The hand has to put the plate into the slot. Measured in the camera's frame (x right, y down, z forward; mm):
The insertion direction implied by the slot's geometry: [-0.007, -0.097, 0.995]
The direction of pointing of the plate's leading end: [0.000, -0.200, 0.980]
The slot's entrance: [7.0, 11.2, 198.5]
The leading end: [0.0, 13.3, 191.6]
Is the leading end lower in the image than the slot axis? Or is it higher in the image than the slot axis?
Lower

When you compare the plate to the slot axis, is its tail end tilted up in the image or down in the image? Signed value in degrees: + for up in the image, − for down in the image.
-5.9

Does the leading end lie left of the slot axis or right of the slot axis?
Left
